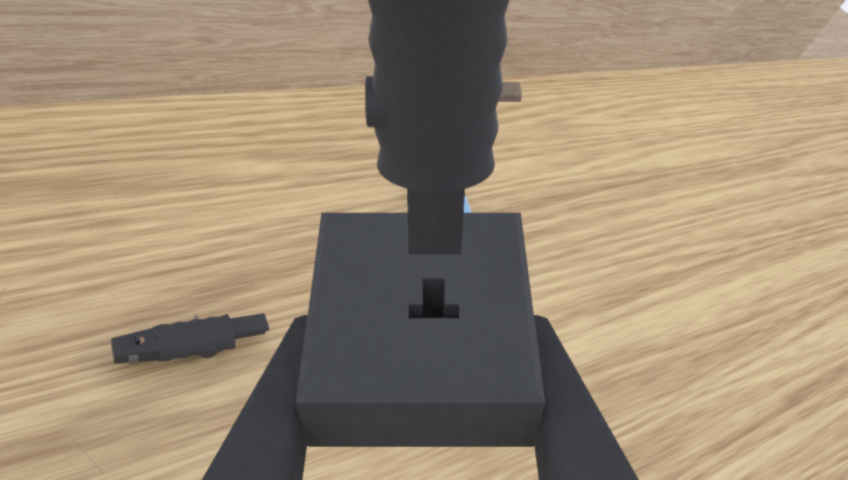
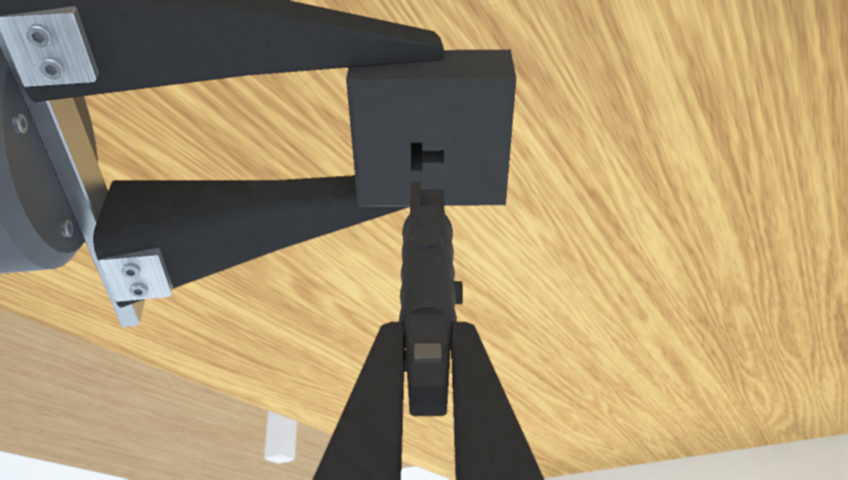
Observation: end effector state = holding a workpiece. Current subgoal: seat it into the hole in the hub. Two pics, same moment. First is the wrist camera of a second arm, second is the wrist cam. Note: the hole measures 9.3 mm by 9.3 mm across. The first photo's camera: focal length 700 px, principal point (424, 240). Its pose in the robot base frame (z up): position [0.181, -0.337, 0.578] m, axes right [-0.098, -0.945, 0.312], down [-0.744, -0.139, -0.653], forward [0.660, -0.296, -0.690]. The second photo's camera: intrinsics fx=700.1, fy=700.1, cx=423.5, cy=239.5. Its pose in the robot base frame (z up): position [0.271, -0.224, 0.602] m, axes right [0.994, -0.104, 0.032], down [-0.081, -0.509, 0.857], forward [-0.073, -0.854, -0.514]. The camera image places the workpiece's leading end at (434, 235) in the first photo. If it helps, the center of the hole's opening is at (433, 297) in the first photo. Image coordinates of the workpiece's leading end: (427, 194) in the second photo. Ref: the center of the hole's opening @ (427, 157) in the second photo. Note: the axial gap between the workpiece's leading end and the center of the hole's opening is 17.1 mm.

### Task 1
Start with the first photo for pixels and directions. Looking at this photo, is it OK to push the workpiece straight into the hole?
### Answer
Yes. It's lined up and straight, so push it straight in.
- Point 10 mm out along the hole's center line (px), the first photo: (434, 263)
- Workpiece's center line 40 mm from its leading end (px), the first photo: (438, 21)
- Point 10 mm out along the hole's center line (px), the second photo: (427, 178)
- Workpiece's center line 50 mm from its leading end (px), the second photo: (427, 340)
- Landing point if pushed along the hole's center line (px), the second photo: (427, 157)
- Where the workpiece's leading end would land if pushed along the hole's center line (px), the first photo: (433, 297)
